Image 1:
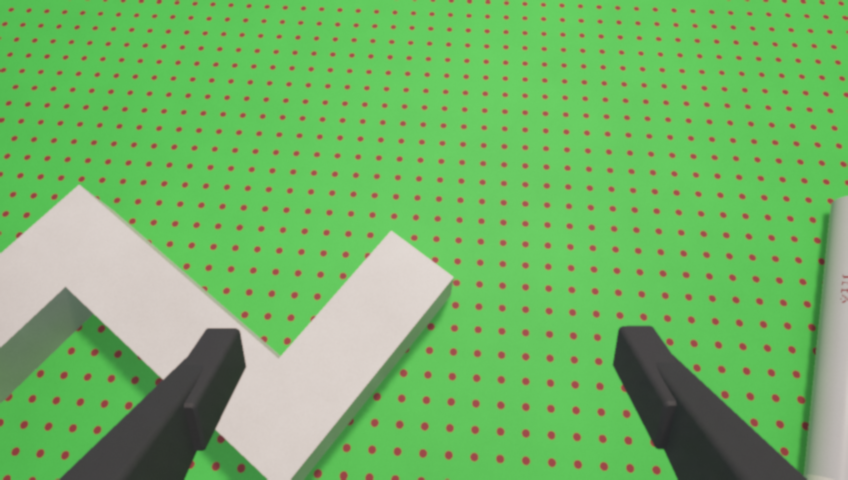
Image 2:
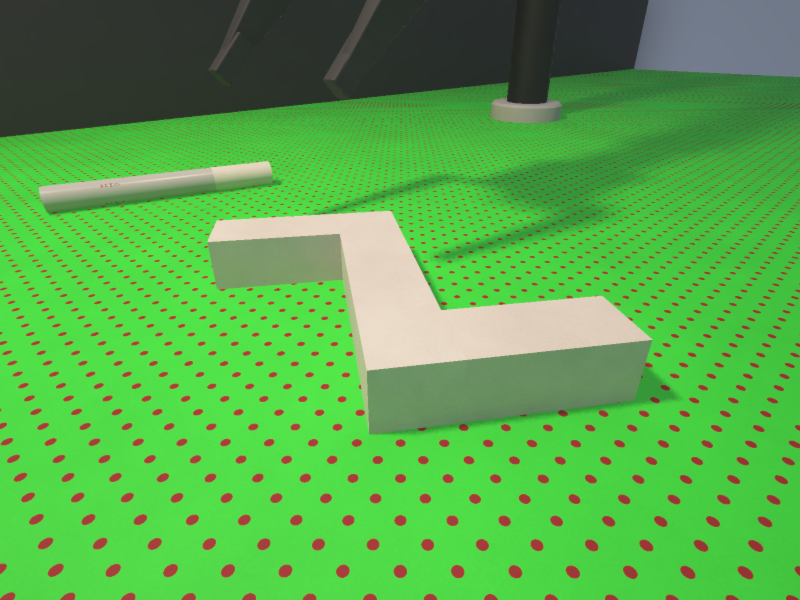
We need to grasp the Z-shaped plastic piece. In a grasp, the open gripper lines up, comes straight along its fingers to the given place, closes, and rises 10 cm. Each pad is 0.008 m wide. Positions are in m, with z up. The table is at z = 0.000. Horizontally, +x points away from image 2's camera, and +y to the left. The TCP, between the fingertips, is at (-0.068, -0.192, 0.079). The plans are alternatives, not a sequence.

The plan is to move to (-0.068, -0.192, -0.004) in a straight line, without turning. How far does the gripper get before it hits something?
About 0.053 m

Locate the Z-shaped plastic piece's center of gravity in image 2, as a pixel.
(382, 292)

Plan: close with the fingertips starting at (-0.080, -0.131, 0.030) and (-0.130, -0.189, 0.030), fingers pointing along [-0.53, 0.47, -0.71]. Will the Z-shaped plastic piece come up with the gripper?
No

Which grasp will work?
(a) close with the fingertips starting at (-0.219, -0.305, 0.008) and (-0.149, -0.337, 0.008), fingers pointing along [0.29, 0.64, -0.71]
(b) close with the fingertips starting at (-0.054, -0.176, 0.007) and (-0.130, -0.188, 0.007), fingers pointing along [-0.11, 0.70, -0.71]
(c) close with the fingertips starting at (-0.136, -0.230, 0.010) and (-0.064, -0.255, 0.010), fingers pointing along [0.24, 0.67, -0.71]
(b)

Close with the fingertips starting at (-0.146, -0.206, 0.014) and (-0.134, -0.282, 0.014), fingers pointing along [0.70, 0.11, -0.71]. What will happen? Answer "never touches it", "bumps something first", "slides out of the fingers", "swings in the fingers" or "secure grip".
secure grip
